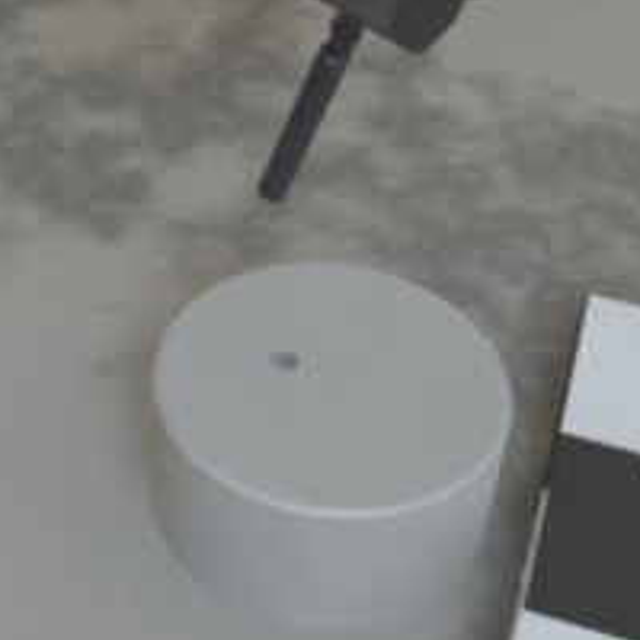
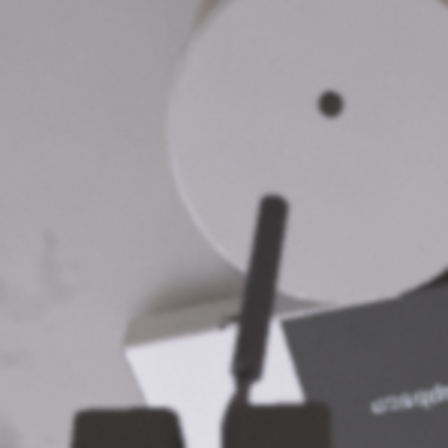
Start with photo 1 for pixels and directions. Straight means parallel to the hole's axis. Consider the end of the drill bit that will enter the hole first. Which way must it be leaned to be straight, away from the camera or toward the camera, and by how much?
Toward the camera, 13.6°

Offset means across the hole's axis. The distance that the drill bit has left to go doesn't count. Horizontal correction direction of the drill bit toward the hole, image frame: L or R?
R

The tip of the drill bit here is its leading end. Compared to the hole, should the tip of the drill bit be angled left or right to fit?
Right.

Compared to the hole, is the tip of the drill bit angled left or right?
Left.

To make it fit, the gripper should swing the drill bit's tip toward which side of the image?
Right

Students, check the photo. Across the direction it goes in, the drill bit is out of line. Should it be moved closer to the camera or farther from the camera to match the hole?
Farther

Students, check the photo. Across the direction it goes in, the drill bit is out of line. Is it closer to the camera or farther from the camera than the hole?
Closer

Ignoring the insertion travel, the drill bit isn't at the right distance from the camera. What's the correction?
Move it farther from the camera.
